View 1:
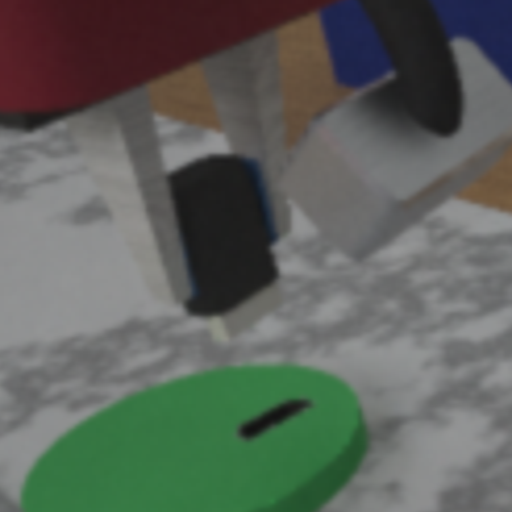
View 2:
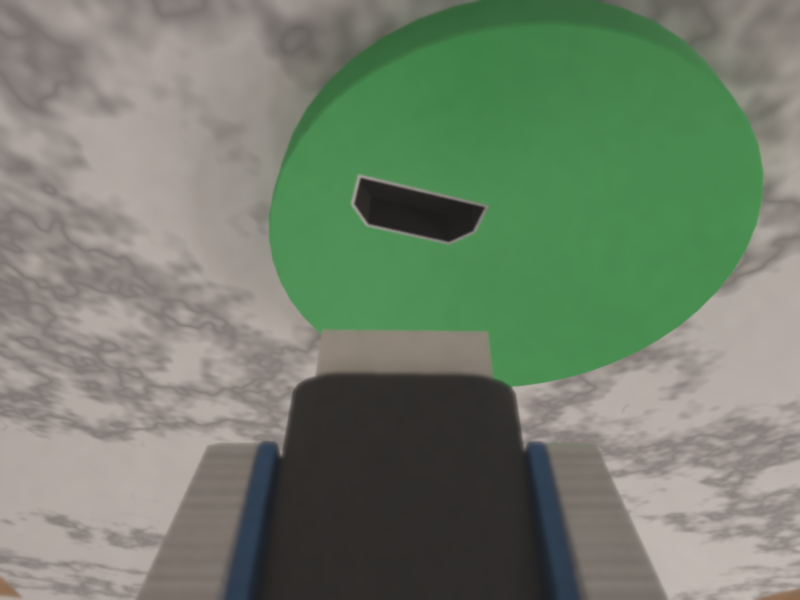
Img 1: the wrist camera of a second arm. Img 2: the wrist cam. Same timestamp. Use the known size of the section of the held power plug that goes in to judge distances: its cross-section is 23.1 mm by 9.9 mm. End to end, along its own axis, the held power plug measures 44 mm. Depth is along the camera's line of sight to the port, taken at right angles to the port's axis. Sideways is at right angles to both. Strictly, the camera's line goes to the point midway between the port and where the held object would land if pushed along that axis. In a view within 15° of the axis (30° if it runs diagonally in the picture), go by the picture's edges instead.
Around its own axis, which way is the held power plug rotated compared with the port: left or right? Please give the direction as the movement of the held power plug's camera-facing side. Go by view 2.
Left
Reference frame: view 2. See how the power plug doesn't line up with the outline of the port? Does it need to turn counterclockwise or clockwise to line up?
clockwise
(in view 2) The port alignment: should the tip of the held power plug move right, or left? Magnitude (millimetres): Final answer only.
1 mm right
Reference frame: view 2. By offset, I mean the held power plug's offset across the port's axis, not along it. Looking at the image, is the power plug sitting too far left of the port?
Yes
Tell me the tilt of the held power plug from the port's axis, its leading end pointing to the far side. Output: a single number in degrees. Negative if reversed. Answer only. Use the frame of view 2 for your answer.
0
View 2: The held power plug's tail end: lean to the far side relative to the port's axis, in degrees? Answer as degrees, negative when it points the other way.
0
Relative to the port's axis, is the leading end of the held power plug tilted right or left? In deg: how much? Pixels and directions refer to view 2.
1 degree left
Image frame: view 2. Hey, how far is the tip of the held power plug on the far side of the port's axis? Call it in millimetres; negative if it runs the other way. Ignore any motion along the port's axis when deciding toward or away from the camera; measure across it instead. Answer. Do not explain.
0
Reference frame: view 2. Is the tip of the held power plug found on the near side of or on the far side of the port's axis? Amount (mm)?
0 mm
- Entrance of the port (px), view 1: (272, 417)
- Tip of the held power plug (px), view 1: (244, 321)
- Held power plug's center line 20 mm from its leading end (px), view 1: (221, 256)
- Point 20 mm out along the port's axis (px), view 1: (252, 359)
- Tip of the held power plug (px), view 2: (404, 349)
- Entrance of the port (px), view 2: (416, 213)
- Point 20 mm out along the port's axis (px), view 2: (414, 293)
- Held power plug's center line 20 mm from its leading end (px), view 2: (402, 483)
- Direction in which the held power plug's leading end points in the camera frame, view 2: [0.01, -0.76, 0.64]
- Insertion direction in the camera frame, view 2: [0.03, -0.76, 0.65]
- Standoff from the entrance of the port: 32 mm
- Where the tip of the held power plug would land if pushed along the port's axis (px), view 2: (409, 211)
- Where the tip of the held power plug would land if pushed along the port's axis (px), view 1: (276, 415)
